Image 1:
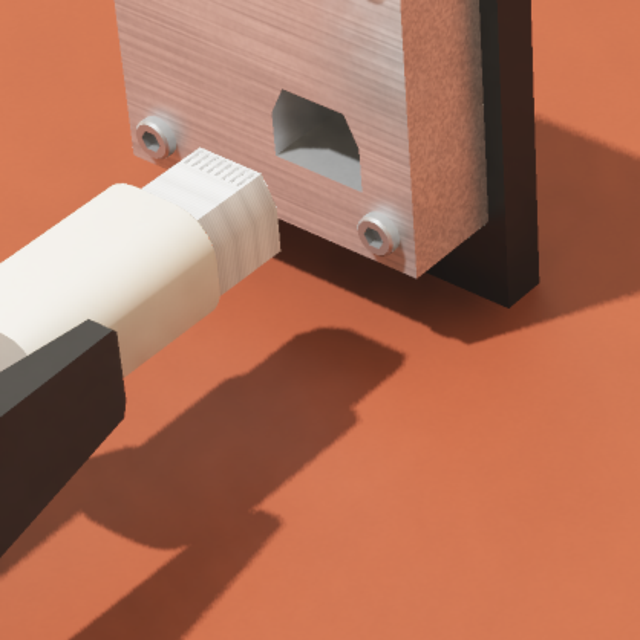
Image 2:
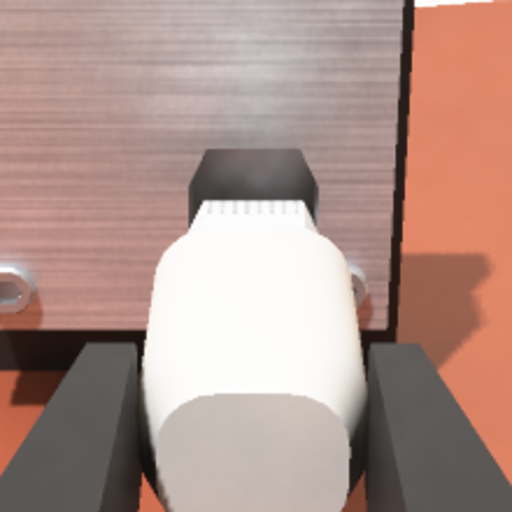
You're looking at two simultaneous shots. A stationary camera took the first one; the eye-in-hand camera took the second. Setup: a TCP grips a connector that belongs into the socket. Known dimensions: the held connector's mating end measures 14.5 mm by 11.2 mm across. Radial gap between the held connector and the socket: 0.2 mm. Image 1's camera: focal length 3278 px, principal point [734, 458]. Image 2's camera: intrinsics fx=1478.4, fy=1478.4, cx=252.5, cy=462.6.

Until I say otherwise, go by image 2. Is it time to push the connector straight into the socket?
Yes. It's lined up and straight, so guide it straight in.
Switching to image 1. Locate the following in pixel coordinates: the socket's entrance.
[315, 138]
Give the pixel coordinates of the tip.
[235, 195]
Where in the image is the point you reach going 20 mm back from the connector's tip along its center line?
[130, 271]
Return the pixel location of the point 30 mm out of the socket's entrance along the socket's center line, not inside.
[163, 249]
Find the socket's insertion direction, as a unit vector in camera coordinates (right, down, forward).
[0.56, -0.53, 0.64]
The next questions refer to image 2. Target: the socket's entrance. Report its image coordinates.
[253, 197]
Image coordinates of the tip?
[253, 251]
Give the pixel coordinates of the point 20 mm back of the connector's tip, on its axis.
[253, 335]
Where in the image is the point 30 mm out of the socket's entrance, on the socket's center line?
[253, 309]
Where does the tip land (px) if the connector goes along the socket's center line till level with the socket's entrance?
[253, 196]
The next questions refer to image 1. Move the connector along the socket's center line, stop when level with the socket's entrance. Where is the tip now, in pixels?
[315, 137]
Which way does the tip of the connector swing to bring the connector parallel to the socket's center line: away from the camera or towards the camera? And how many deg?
0 deg
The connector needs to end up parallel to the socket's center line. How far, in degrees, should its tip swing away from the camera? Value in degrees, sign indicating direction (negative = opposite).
0
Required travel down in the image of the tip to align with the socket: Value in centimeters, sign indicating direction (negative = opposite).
+0.01
